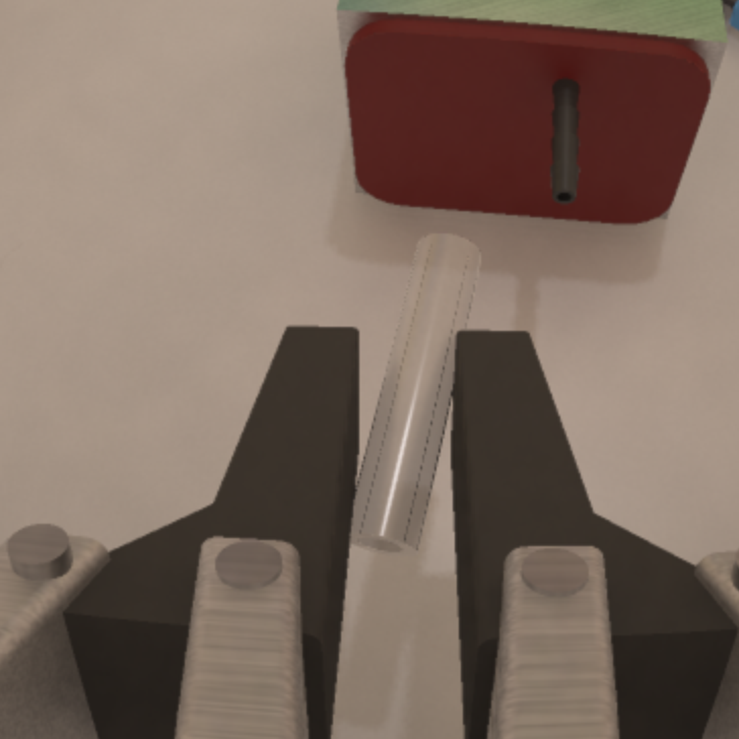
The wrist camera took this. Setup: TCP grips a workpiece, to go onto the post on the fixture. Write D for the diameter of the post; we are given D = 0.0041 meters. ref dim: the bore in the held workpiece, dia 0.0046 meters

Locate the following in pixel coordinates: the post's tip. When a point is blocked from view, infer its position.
(564, 197)
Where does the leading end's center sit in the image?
(449, 249)
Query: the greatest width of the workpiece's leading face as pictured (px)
65 px
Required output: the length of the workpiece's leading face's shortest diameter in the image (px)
34 px
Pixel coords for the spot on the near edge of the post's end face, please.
(565, 190)
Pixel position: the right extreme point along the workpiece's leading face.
(482, 254)
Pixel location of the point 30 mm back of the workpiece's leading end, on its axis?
(392, 495)
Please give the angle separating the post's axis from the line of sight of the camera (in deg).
54°
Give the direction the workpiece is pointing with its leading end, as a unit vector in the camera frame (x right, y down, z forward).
[0.22, -0.82, 0.53]
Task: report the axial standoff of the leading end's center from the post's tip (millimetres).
18.1 mm
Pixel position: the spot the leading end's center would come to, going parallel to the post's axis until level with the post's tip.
(462, 129)
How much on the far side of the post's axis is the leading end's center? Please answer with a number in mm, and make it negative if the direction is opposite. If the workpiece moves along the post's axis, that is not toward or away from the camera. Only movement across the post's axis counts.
-13.2
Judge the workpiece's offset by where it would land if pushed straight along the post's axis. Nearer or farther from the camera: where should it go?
farther
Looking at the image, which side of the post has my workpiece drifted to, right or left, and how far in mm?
Left, 13.9 mm
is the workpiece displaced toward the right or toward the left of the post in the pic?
toward the left
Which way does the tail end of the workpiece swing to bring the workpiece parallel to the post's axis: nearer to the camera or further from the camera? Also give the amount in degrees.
0°
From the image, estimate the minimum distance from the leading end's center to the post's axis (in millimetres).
19.2 mm
